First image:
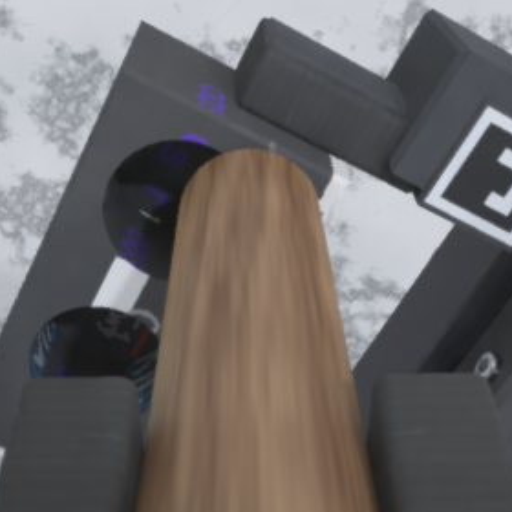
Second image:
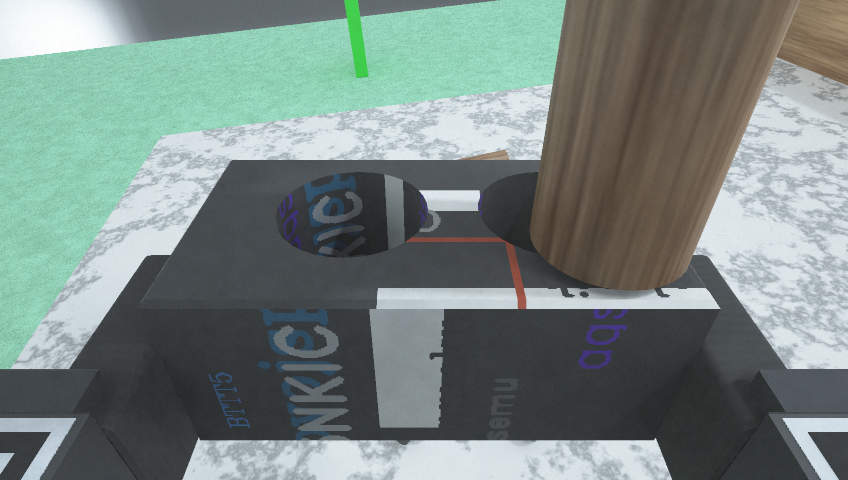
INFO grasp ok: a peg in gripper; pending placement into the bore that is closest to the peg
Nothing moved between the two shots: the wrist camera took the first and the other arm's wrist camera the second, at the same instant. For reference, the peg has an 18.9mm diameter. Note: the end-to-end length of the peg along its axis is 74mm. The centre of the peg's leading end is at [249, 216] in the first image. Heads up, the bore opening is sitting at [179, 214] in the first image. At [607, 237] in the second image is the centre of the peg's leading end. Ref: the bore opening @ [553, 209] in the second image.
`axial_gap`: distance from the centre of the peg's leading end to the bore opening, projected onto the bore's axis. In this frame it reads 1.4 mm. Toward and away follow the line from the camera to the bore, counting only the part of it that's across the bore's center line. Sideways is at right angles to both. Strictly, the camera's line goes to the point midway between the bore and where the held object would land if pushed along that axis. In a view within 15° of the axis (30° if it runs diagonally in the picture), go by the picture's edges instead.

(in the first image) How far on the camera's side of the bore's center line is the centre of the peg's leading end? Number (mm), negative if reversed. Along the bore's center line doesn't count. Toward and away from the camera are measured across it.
0.9
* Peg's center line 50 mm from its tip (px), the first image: [254, 445]
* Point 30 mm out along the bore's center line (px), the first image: [163, 324]
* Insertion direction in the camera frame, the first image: [0.00, -0.51, 0.86]
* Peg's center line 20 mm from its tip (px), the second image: [651, 77]
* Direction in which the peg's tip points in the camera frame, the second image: [0.00, 0.80, 0.60]
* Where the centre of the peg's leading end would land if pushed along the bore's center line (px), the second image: [604, 246]
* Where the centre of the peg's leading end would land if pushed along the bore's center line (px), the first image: [249, 212]
